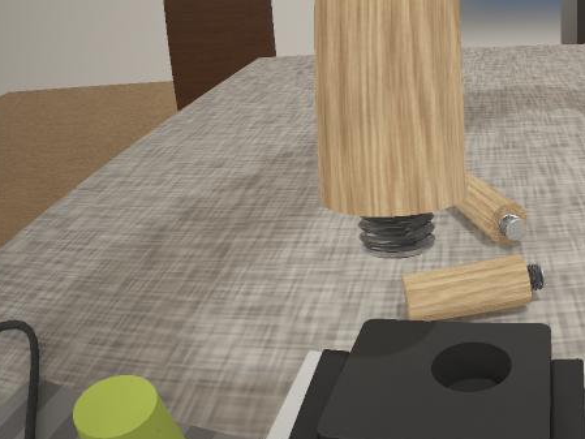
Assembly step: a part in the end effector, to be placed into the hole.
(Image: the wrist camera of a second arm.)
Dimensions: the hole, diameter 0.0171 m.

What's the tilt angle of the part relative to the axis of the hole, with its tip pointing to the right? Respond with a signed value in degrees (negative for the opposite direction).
-2
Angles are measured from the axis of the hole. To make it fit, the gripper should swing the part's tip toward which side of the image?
Right
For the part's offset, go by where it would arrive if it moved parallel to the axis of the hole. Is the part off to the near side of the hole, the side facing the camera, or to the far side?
far
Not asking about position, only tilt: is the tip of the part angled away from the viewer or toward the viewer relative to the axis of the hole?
toward
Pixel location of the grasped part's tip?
x=398, y=246
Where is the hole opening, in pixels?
x=471, y=365
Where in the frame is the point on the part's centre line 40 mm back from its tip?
x=387, y=50
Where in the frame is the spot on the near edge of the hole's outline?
x=476, y=391
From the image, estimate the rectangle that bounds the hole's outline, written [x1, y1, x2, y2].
[431, 342, 511, 392]
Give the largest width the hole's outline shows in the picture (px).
81 px
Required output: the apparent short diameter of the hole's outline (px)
50 px
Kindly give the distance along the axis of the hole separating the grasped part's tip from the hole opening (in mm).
24.7 mm
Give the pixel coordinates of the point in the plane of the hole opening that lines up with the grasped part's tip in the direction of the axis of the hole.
x=411, y=342
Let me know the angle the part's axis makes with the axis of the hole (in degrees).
9°
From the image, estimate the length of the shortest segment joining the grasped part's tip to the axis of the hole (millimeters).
16.3 mm
